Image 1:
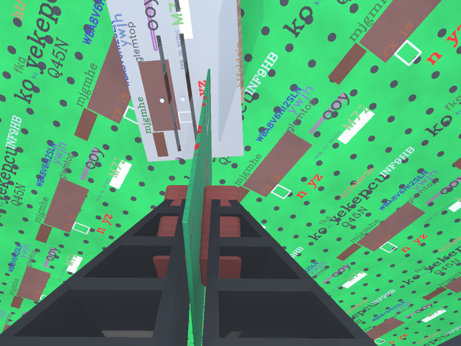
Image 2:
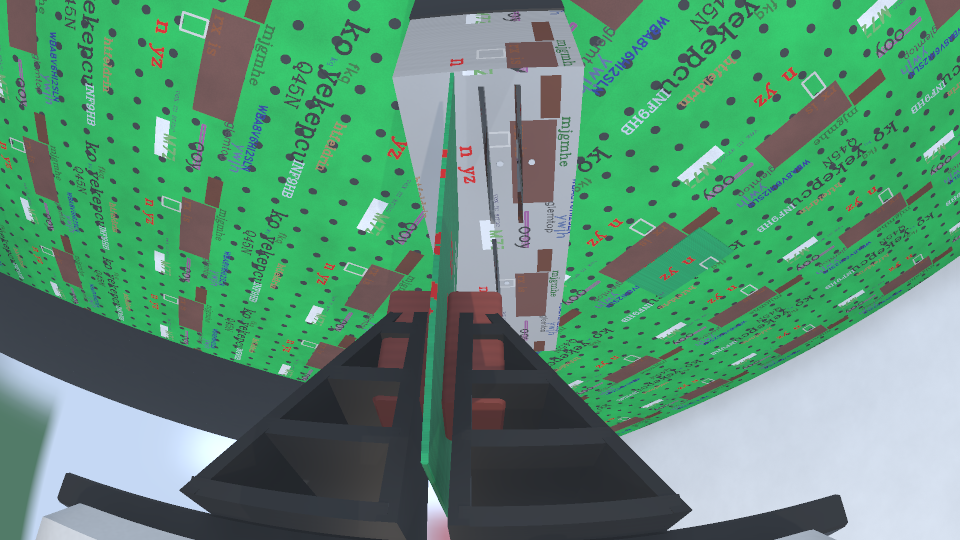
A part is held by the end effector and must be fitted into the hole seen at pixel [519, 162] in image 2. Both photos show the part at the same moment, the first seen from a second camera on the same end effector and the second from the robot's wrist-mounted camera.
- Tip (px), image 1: (210, 129)
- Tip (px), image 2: (455, 159)
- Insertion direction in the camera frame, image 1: [0.00, -0.57, 0.82]
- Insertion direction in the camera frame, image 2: [0.00, -0.80, 0.60]
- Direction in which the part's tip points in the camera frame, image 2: [0.00, -0.80, 0.60]
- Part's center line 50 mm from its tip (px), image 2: (446, 319)
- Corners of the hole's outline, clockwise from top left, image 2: (514, 86), (520, 86), (523, 221), (518, 221)
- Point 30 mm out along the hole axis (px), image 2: (525, 237)
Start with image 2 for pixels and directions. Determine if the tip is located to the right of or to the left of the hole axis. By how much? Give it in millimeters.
Left, 18 mm
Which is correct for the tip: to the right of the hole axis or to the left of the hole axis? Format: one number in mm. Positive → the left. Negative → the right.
+18
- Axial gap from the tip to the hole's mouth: 11 mm
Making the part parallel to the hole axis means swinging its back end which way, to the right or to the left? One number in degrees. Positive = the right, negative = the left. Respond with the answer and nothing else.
0
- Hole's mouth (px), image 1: (170, 99)
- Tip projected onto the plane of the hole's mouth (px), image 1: (211, 119)
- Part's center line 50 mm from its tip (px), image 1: (203, 203)
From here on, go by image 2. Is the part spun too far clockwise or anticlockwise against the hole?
clockwise
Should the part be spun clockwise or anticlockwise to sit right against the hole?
anticlockwise
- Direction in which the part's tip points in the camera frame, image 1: [0.00, -0.57, 0.82]
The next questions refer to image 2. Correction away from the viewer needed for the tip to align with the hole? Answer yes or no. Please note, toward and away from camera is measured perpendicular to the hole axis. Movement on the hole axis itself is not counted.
Yes
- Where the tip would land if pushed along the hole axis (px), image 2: (456, 135)
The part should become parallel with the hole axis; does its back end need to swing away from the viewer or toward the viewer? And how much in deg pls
0 degrees
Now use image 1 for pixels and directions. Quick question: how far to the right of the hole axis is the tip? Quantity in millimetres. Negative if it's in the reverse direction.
+21
